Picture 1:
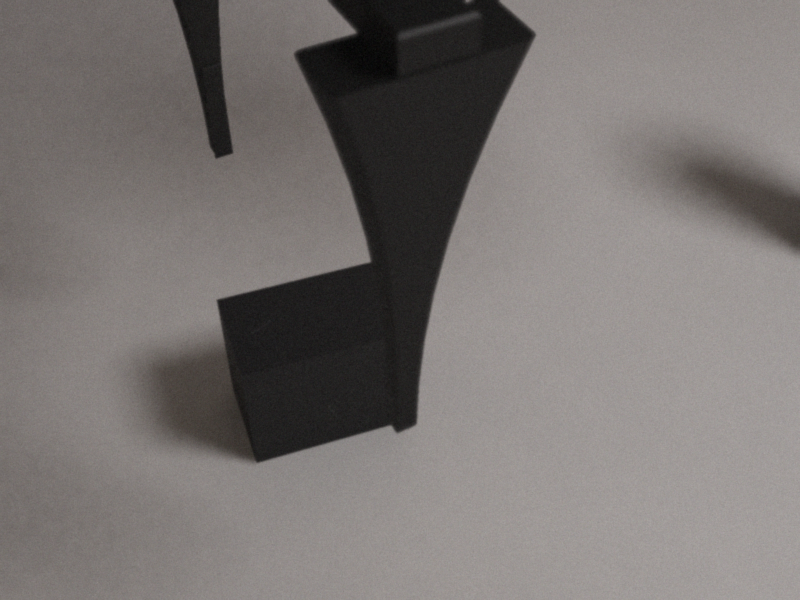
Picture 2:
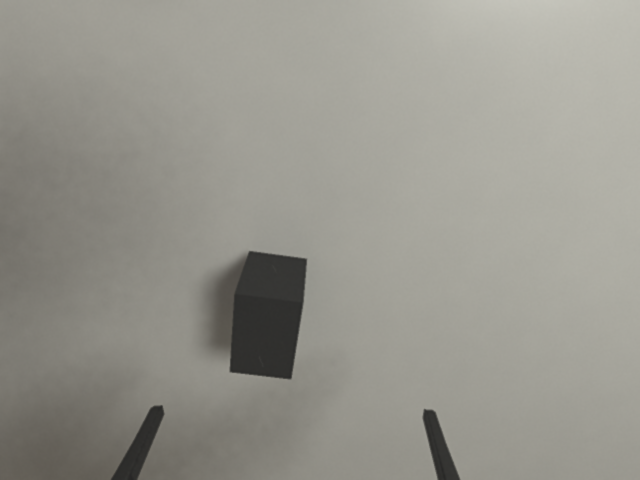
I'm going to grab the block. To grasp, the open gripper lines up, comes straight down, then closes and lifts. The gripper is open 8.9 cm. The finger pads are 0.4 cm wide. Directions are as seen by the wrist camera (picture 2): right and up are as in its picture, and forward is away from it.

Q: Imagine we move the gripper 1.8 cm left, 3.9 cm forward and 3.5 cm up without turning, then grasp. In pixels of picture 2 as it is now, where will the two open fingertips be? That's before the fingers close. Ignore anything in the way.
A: (157, 293) and (360, 296)

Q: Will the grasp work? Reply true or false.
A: true

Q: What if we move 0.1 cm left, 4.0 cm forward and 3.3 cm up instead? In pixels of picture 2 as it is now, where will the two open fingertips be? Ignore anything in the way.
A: (195, 297) and (397, 299)

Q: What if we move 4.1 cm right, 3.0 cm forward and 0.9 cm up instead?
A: (288, 356) and (502, 359)

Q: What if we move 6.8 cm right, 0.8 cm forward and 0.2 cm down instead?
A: (359, 406) and (605, 410)

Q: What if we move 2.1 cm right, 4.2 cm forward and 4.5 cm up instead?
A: (247, 268) and (446, 271)

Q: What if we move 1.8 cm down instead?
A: (163, 460) and (423, 464)
